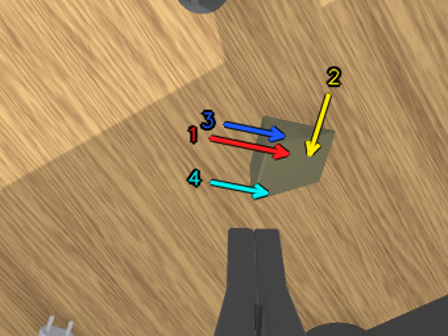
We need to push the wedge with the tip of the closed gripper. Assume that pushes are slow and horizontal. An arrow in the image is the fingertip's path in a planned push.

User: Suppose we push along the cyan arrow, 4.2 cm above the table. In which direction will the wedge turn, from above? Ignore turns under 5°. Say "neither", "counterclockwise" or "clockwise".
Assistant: counterclockwise
